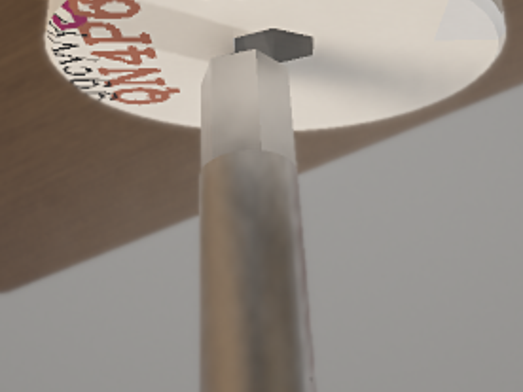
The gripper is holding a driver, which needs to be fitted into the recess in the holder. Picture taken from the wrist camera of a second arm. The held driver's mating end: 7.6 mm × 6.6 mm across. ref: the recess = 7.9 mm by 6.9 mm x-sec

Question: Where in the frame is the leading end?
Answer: (243, 72)
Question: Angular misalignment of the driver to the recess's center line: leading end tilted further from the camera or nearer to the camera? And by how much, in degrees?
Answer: Further, 15°
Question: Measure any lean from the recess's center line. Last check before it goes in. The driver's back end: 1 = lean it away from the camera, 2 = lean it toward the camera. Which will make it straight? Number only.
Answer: 1
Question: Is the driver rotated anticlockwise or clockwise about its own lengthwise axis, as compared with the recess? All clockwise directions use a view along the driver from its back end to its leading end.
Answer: Clockwise
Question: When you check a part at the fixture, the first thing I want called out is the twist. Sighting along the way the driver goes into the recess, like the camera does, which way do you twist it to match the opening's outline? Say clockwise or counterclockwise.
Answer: counterclockwise
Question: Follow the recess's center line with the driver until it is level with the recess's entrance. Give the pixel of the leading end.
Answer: (243, 48)
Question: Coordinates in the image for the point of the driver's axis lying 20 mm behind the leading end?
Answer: (254, 304)
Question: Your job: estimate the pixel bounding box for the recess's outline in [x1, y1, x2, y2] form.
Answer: [232, 29, 313, 63]
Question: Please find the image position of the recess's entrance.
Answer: (273, 46)
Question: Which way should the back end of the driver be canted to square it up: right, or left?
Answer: It should be canted left.
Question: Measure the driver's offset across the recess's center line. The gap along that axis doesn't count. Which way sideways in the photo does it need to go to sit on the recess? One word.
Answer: right
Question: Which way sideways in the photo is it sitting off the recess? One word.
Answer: left
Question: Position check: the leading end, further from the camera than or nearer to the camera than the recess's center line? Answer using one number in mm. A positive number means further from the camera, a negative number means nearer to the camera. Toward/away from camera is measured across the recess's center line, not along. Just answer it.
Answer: 0.2
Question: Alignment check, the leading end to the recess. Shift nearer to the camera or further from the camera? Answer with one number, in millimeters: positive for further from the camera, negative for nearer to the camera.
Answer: -0.2
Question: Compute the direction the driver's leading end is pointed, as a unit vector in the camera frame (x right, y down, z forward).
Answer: [-0.07, -0.72, 0.69]
